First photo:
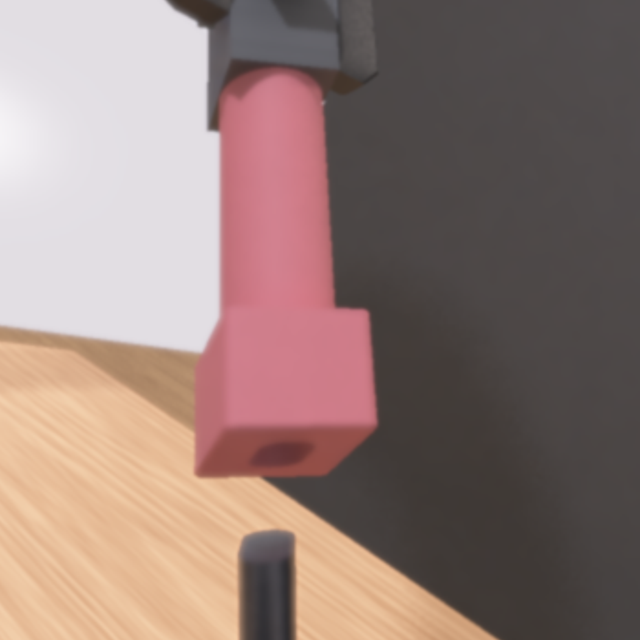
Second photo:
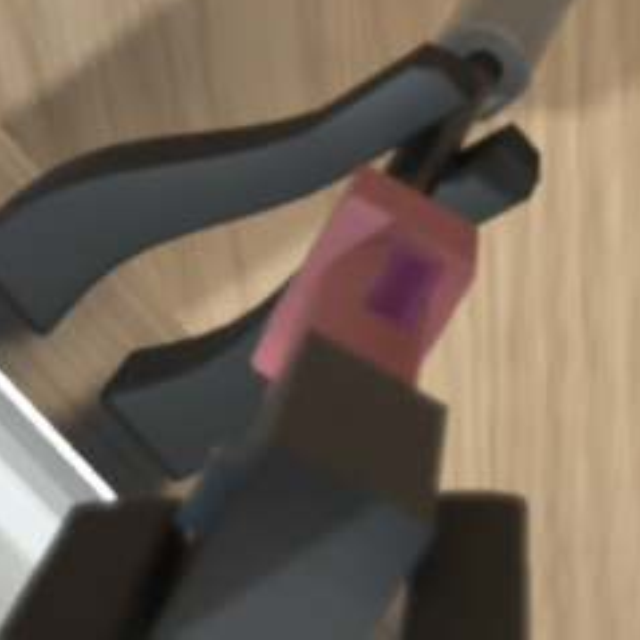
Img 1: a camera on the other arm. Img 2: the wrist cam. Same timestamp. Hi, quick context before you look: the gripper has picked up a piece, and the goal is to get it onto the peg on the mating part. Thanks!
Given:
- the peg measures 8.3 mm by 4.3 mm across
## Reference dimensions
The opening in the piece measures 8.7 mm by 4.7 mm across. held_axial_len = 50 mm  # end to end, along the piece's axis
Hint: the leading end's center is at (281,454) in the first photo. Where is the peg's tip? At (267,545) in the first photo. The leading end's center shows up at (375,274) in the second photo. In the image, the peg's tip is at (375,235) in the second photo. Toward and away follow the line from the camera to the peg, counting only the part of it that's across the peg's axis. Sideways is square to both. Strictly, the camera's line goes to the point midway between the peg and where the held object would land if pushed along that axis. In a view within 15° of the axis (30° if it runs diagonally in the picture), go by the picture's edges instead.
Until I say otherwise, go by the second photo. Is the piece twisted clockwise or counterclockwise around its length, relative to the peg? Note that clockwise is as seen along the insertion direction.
counterclockwise

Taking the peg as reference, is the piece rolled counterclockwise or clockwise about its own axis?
counterclockwise

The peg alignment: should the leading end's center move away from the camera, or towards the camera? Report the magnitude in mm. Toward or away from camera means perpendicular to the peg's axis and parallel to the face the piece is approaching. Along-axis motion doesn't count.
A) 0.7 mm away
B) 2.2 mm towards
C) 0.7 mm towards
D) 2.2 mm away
D

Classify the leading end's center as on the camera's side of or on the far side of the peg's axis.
camera's side

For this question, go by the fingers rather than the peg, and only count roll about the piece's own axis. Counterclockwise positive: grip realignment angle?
+31°

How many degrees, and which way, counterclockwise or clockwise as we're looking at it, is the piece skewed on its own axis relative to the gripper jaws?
31 degrees clockwise

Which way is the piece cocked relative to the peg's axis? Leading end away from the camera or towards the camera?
away
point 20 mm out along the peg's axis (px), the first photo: (263,291)
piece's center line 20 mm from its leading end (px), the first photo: (274,233)
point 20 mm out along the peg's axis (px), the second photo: (282,389)
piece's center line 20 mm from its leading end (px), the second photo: (350,368)
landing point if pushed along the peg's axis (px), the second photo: (402,229)
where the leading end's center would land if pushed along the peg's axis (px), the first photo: (282,534)
